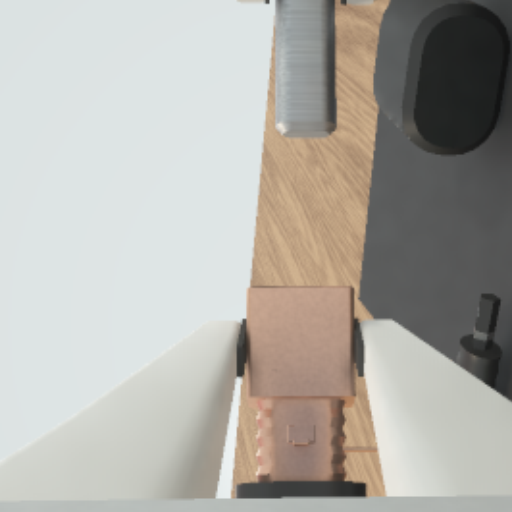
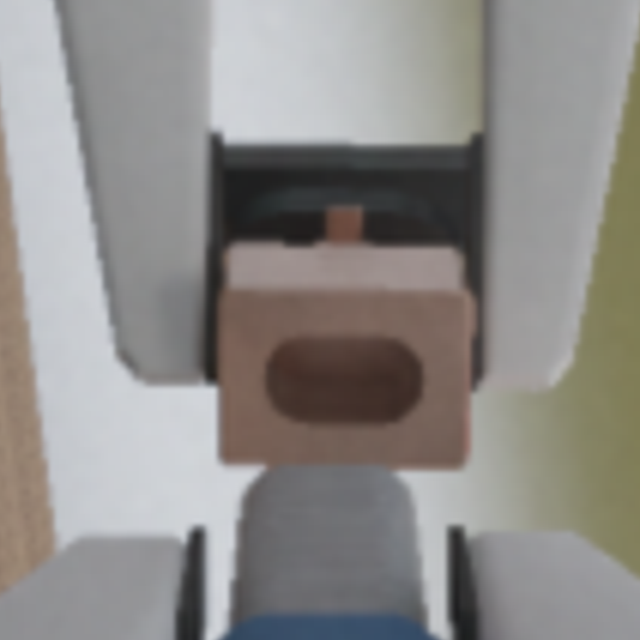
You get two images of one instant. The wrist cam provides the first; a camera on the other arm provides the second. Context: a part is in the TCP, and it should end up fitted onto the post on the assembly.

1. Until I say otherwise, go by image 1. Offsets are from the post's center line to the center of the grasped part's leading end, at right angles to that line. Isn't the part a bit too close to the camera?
Yes

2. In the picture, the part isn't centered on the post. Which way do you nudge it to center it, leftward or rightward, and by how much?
Rightward, 1.2 mm

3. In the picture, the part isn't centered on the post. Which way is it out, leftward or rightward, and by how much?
Leftward, 1.2 mm
